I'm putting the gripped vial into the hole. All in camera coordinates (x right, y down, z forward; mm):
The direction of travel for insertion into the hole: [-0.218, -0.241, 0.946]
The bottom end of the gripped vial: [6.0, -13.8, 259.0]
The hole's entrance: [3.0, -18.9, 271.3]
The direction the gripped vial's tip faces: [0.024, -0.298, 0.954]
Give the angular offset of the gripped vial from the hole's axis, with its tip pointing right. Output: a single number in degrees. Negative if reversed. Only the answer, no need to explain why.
14

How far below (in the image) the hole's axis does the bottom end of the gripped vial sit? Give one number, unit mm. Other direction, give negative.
1.9

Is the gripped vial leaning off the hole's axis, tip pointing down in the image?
no
